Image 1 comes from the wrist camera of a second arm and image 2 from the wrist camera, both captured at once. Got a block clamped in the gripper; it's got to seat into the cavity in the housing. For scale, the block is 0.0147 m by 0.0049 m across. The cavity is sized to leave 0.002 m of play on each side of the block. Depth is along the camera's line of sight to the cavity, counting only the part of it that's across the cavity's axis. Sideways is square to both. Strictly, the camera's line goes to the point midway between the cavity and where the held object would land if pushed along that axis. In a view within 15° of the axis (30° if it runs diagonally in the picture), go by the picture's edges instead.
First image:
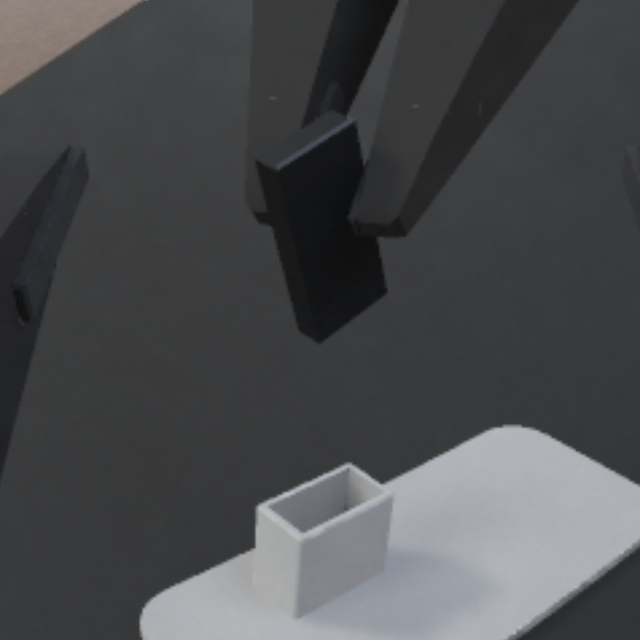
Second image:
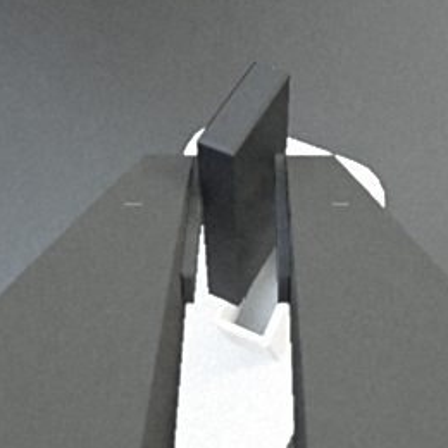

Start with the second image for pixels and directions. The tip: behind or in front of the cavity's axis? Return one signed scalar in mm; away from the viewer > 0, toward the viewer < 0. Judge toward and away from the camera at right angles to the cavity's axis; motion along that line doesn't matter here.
-6

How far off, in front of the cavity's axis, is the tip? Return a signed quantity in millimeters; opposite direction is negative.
6

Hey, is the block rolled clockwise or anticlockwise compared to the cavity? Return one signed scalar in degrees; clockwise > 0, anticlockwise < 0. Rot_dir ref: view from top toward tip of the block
1

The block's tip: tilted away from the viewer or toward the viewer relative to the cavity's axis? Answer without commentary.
toward

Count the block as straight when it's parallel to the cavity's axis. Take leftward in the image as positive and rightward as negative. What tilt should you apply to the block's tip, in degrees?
-16°

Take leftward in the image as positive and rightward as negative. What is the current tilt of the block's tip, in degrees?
16°

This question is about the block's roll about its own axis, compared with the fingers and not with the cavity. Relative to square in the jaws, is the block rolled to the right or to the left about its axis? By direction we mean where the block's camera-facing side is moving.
left
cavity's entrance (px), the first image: (327, 499)
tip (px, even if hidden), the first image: (344, 313)
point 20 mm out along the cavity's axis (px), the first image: (337, 399)
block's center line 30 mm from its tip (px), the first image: (309, 157)
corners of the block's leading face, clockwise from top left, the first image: (303, 332), (366, 285), (383, 295), (320, 343)
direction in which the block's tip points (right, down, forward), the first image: [0.14, 0.81, 0.56]
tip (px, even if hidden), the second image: (246, 263)
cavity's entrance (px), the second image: (262, 280)
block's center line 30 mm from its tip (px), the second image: (244, 124)
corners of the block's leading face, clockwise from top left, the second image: (256, 224), (279, 234), (237, 305), (212, 294)
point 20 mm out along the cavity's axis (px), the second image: (244, 250)
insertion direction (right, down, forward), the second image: [0.14, 0.35, 0.92]
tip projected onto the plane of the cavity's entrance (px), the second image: (275, 310)
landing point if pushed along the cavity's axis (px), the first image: (327, 477)

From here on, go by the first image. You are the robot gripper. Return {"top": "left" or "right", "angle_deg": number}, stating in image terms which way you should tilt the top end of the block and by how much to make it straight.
{"top": "right", "angle_deg": 14}

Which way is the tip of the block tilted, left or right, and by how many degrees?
Right, 14 degrees
